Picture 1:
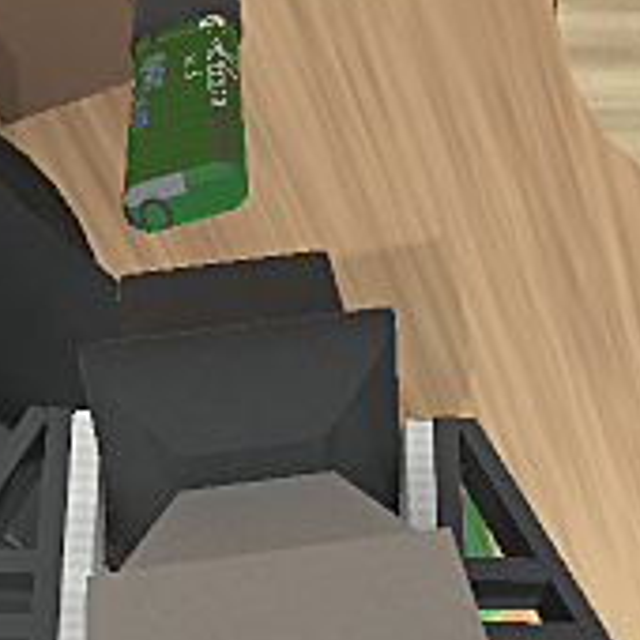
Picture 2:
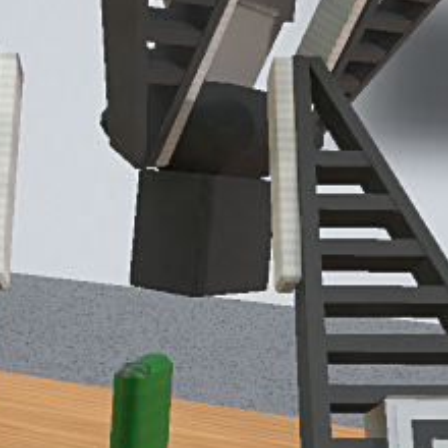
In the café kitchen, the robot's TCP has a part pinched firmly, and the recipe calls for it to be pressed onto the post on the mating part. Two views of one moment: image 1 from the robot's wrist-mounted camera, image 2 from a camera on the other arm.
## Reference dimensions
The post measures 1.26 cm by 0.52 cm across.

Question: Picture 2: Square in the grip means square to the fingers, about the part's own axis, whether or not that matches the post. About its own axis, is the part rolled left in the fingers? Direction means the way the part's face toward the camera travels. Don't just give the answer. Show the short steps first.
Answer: Across its leading end, its midline runs from [167, 282] to [234, 294]
Square in the fingers, that would run from [170, 282] to [231, 294]
So it's rolled about 7° right
Answer: No
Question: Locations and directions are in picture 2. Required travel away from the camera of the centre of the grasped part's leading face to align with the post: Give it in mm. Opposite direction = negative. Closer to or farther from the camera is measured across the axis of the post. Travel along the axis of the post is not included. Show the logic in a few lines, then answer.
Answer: Picture 2: leading end at [200, 288], post at [144, 360]
Picture 1: leading end at [230, 318], post at [185, 202]
Let g be the gap along the axis, d the offset away from picture 2's camera, and s the offset to the right in picture 2
s ≈ 7.4 mm
In picture 2 it looks 10.7 mm out along the axis: 0.97 g + 0.24 d - 0.01 s = 10.7
In picture 1 it looks 10.3 mm out along the axis: 0.41 g - 0.64 d + 0.65 s = 10.3
Solving: g = 11.4 mm, d = -1.3 mm
Answer: 1.3
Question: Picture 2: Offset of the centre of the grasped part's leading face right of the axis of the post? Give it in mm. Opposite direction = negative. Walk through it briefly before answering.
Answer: Leading end at [200, 288], post at [144, 360]
Gap along the axis ≈ 11.4 mm
Pushed straight on, it lands at [195, 365]
Its miss has a component of 50.7 px right
Scale that way ≈ 6.83 px/mm
Offset = 50.7 / 6.83 = 7.4 mm
Answer: 7.4
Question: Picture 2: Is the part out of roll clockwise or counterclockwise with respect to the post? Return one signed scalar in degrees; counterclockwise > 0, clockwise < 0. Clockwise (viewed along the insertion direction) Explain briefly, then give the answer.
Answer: Across its leading end, its midline runs from [167, 282] to [234, 294]
Matched to the post, that would run from [163, 282] to [237, 293]
So it's rolled about 11° clockwise
Answer: -11
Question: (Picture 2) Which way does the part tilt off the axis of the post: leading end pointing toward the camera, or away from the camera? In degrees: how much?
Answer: 3 degrees toward
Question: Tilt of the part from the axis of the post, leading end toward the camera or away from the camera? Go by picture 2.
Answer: Toward
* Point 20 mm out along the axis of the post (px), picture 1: [184, 302]
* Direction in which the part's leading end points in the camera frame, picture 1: [-0.13, -0.64, 0.76]
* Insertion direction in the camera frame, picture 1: [-0.07, -0.65, 0.76]
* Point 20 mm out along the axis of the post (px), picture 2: [152, 225]
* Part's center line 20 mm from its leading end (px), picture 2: [212, 151]
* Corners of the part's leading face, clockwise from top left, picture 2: [126, 285], [205, 280], [269, 291], [194, 298]
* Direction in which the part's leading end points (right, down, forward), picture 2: [-0.09, 1.00, 0.01]
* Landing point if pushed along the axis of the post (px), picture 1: [228, 262]
